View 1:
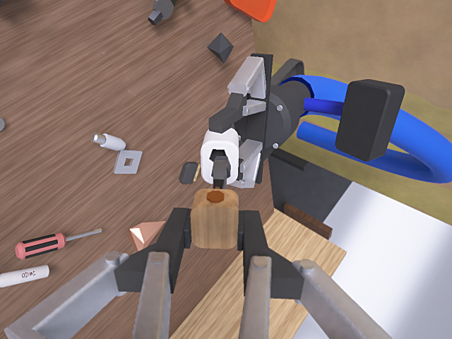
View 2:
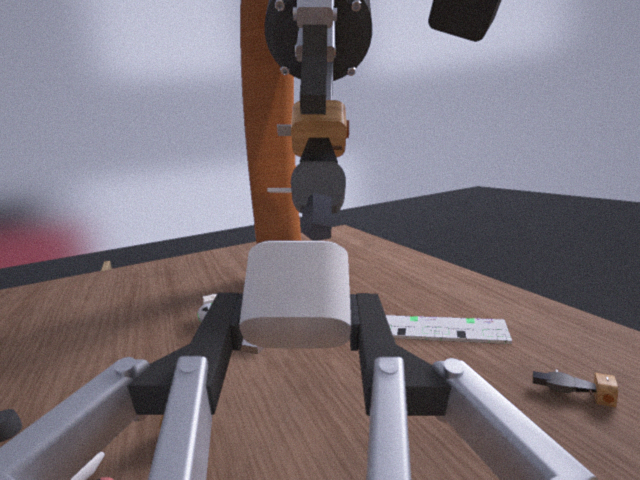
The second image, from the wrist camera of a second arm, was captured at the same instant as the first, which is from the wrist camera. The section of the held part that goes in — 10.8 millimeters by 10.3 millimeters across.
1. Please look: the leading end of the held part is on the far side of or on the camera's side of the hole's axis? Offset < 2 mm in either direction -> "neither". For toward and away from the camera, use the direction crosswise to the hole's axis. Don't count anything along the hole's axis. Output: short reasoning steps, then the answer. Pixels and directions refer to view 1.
View 1: tip at (222, 162), hole at (218, 156)
View 2: tip at (317, 233), hole at (315, 260)
Let g be the gap along the axis, d the offset away from view 1's camera, and s the offset to the right in view 1
s ≈ 2.6 mm
In view 1 it looks 3.2 mm out along the axis: 0.44 g + 0.9 d - 0.02 s = 3.2
In view 2 it looks 9.4 mm out along the axis: 0.85 g - 0.06 d + 0.52 s = 9.4
Solving: g = 9.4 mm, d = -1.0 mm
So: neither
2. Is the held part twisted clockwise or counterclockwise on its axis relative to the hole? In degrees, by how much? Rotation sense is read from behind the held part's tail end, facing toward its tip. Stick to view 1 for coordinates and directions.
0°
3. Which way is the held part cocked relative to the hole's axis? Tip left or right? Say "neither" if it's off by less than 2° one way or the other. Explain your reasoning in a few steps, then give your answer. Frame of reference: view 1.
Tip at (222, 162)
50 mm back along its center line: (216, 214)
If it were straight, that would be at (216, 214)
The difference has a component of 0.0 px left
At about 2.27 px/mm, that's 0.0 / 2.27 = 0.0 mm
Its tail end leans asin(0.0 / 50) = 0° that way
So: neither
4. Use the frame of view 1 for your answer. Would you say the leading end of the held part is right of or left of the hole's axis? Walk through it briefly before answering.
Tip at (222, 162), hole at (218, 156)
Gap along the axis ≈ 9.3 mm
Pushed straight in, it lands at (222, 155)
Its miss has a component of 4.2 px right
Scale that way ≈ 1.59 px/mm
Offset = 4.2 / 1.59 = 2.6 mm
So: right
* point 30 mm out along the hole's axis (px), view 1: (214, 181)
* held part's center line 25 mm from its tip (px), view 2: (318, 178)
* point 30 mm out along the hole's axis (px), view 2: (316, 192)
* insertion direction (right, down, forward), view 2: [0.00, 0.82, -0.57]
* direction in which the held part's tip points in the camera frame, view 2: [0.00, 0.82, -0.57]
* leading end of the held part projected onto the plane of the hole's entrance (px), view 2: (317, 256)
